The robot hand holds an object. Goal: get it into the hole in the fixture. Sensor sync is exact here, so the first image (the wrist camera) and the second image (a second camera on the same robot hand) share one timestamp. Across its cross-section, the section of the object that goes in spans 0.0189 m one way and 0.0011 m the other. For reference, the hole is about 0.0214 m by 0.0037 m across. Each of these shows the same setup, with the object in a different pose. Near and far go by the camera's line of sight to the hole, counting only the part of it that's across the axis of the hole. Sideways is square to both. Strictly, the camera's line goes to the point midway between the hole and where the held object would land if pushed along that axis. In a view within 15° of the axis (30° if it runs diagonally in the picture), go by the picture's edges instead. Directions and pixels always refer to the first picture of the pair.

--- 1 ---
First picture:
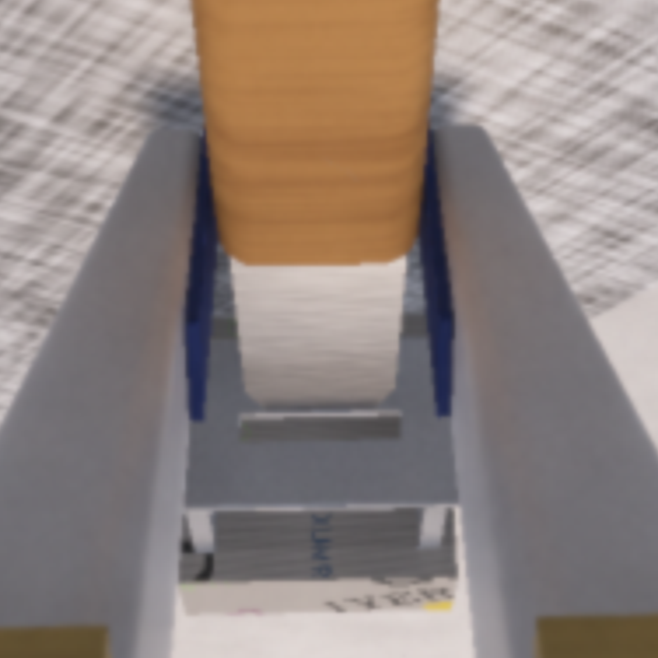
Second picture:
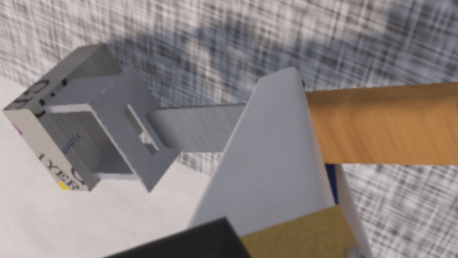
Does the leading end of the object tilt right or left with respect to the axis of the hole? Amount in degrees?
0°
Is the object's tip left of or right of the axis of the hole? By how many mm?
0 mm
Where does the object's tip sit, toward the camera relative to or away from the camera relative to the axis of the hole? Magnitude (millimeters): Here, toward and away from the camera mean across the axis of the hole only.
0 mm
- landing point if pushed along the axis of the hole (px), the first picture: (320, 426)

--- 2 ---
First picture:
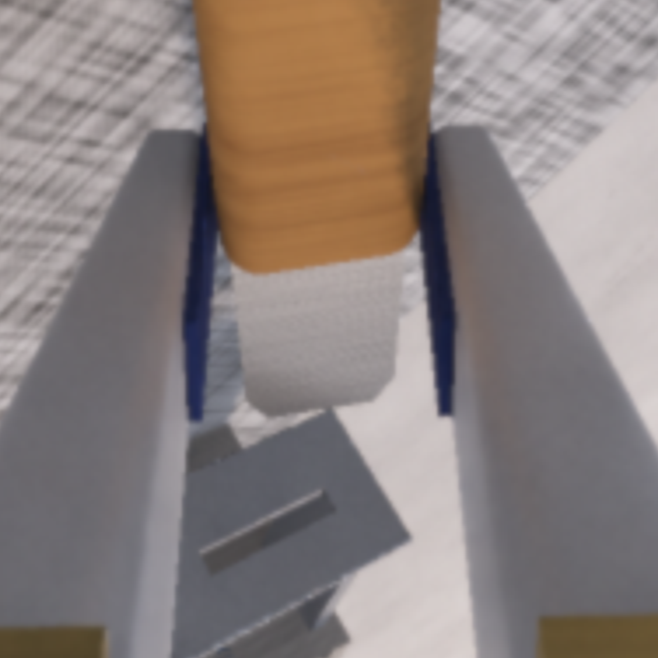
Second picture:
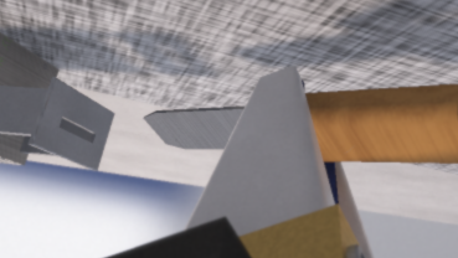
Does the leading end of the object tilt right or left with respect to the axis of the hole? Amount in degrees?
right, 10°
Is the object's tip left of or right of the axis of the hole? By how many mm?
left, 2 mm
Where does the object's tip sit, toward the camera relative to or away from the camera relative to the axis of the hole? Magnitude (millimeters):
away, 1 mm
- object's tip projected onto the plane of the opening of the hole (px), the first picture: (260, 518)

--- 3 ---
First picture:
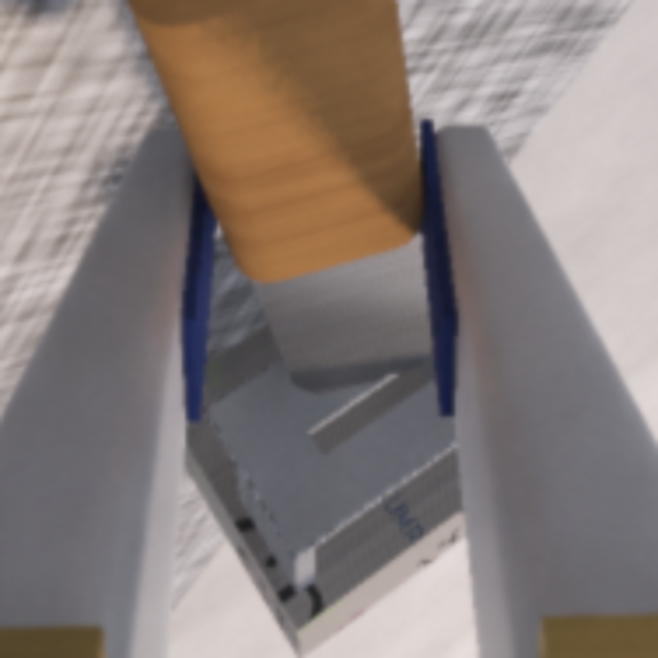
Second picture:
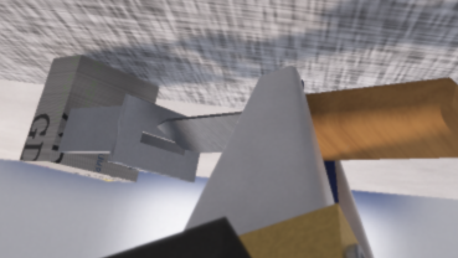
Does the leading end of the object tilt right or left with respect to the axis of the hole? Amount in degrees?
right, 6°
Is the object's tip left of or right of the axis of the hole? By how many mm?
left, 2 mm
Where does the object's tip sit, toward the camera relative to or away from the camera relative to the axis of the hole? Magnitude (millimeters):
away, 1 mm
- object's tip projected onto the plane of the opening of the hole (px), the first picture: (368, 388)

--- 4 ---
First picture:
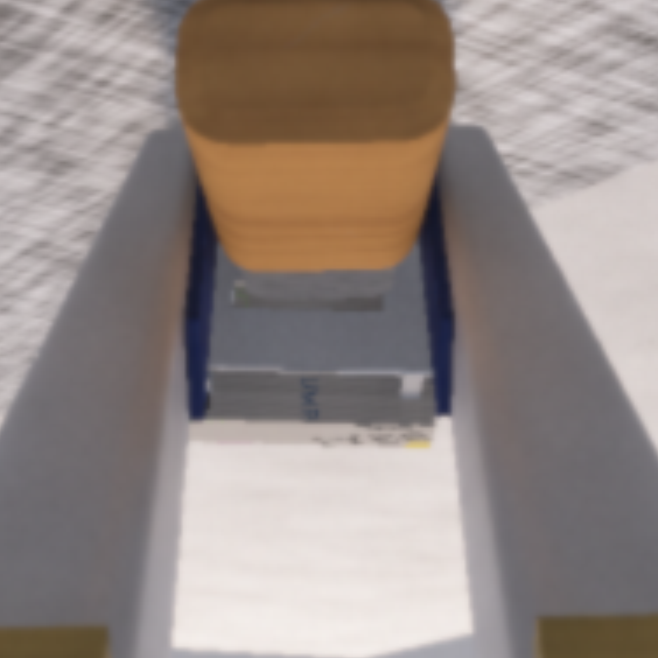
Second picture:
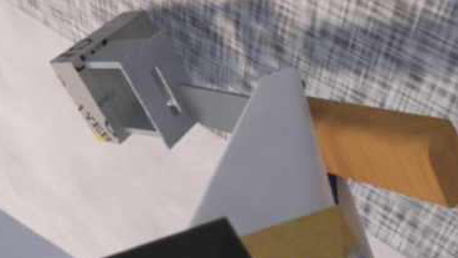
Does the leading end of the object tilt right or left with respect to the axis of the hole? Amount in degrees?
0°
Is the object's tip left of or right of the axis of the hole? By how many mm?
right, 2 mm
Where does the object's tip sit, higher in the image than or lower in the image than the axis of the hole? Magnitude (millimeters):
lower, 3 mm
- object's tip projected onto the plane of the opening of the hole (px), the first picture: (320, 317)

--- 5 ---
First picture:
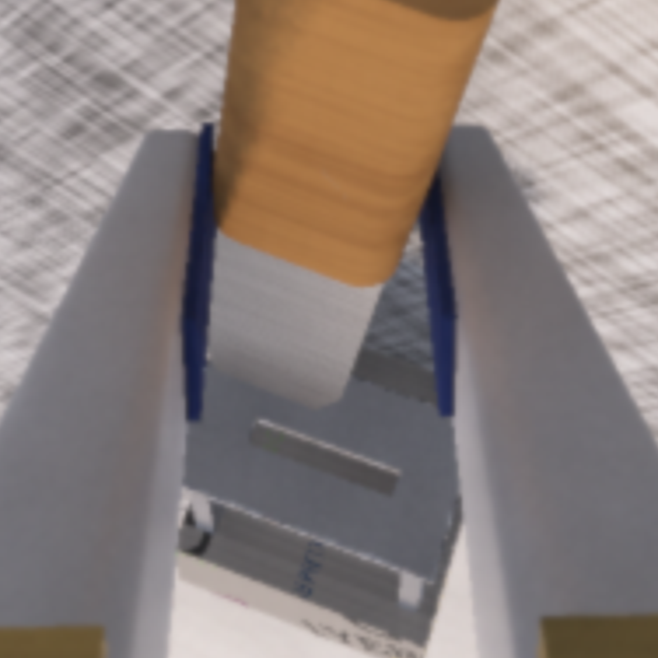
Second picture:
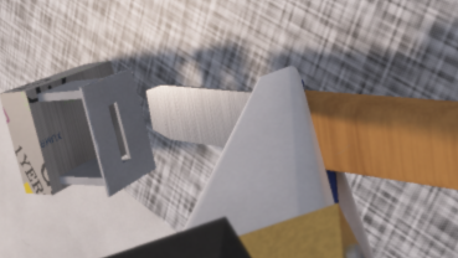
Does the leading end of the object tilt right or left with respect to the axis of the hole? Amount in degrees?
left, 6°
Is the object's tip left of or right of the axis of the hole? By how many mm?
left, 7 mm
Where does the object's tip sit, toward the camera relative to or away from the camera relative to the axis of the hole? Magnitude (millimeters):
away, 3 mm
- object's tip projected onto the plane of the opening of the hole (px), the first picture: (270, 436)
